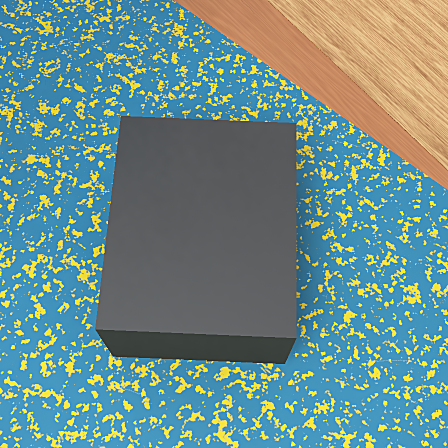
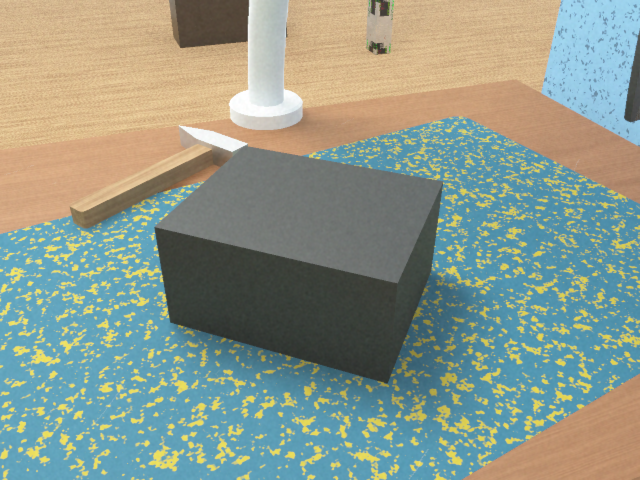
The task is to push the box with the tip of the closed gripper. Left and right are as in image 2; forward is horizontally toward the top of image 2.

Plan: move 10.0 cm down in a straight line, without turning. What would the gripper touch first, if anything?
Nothing
